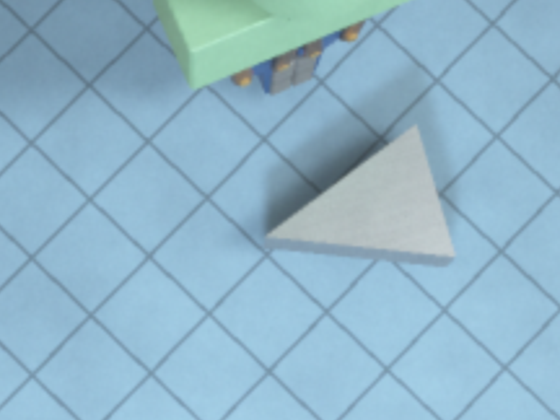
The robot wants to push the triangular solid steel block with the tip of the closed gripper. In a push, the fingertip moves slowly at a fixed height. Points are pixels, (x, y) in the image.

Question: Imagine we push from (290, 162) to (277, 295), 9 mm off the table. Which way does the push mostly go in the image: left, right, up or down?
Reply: down

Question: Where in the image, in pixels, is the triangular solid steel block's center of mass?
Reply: (375, 211)

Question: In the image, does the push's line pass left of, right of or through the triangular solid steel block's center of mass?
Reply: Left of it

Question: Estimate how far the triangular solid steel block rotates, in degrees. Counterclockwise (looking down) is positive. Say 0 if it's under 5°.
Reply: 32
